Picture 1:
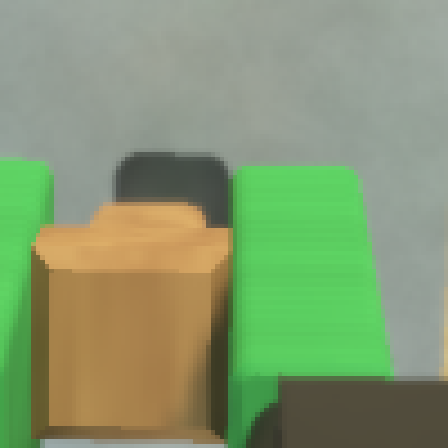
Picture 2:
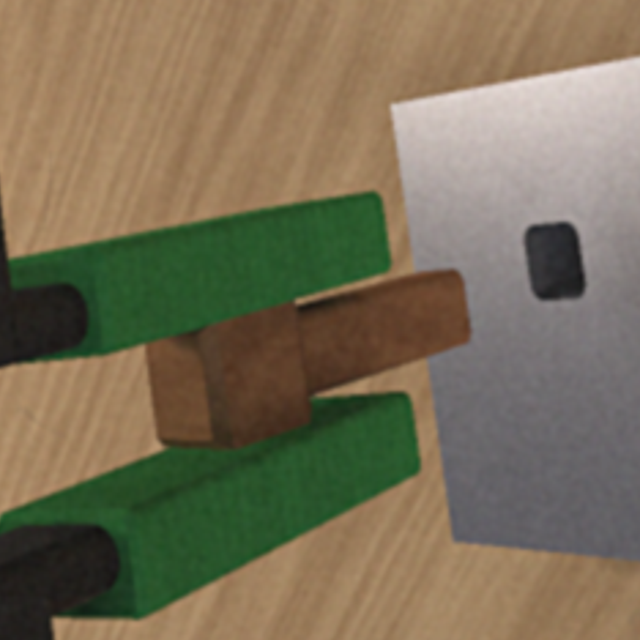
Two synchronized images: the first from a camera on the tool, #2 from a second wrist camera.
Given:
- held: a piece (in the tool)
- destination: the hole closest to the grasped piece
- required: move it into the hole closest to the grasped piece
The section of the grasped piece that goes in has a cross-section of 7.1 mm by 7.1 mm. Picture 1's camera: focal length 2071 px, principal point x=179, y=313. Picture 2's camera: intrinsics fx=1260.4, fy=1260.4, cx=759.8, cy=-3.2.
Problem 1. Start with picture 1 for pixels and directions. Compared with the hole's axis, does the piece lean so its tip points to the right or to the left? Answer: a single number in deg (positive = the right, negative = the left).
0
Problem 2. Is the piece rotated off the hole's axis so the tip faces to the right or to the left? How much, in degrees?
0°
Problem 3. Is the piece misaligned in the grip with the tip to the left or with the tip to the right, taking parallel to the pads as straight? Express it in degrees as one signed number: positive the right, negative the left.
0
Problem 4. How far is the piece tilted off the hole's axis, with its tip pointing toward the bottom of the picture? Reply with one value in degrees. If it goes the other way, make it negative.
1
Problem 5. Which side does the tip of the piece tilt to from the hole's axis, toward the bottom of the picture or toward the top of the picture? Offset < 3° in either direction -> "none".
none
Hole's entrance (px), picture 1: x=172, y=211
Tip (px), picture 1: x=148, y=259
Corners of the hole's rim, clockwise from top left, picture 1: x=115, y=151, x=231, y=155, x=228, y=269, x=112, y=266
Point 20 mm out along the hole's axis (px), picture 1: x=163, y=265
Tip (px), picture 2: x=444, y=306
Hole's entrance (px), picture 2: x=554, y=261
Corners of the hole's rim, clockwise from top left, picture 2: x=521, y=225, x=576, y=220, x=588, y=298, x=532, y=301
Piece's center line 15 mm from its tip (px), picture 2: x=306, y=348
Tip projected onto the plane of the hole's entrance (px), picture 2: x=559, y=271
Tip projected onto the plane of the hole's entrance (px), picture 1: x=156, y=217
